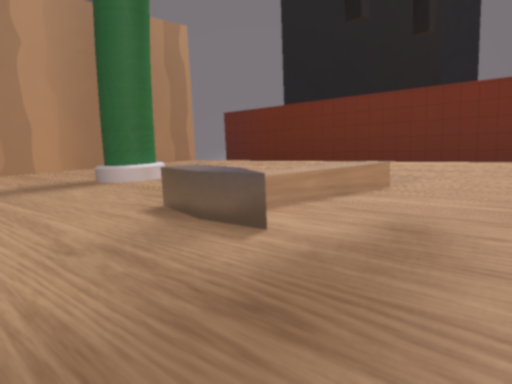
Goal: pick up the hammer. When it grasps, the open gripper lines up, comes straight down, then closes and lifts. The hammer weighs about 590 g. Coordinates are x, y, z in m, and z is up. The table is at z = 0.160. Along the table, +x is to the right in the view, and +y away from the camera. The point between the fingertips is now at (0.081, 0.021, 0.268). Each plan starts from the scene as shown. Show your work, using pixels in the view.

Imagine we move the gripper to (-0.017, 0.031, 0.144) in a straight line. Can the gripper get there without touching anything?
Path of the gripper's tip: (393, 27) to (242, 230)
Height above the table: 0.108 m to -0.016 m
After 0.106 m, a finger hits the hammer at (238, 167).
Answer: No

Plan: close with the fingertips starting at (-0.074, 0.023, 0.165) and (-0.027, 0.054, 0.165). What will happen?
Open fingertips: (153, 205) and (228, 195)
Their height above the table: 0.005 m
Way in: clear.
The fingers overlap it by 0.023 m from their tips.
Width at the pads: 0.027 m
Once gripped, the pads press on it head-on.
Weight: about 590 g
Center of mass: (217, 189), 0.024 m horizontally from the middle of where it's gripped
The pads can hold that.
Answer: It's held firmly, and lifts cleanly.
